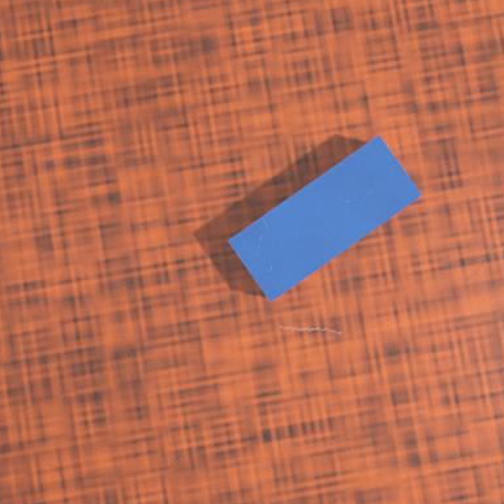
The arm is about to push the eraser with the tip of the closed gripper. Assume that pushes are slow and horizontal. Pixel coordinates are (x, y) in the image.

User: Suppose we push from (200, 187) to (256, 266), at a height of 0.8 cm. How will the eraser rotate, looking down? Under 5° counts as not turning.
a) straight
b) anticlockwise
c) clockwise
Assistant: b
